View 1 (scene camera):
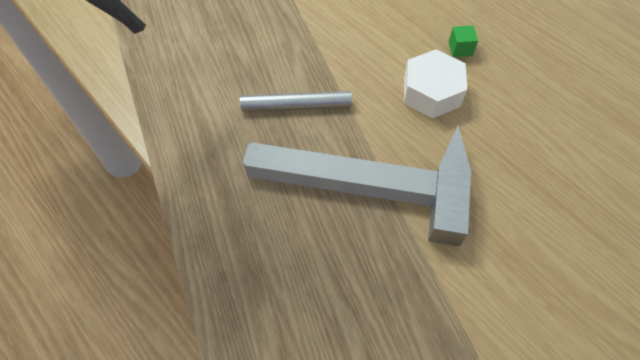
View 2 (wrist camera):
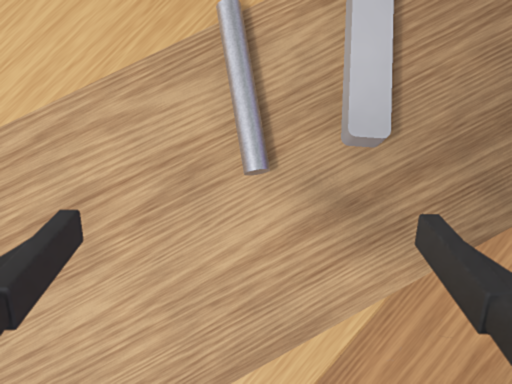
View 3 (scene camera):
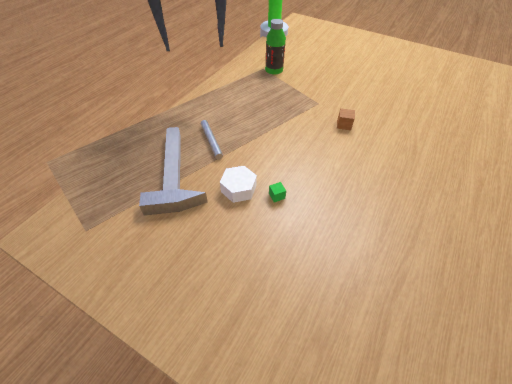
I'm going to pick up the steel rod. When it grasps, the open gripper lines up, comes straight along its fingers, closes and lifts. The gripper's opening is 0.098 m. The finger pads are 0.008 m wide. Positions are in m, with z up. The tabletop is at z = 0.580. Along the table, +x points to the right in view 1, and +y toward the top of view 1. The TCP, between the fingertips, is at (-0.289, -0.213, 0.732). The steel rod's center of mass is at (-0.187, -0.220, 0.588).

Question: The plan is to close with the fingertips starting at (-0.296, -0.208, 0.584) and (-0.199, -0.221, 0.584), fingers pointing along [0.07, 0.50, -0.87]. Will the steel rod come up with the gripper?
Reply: No
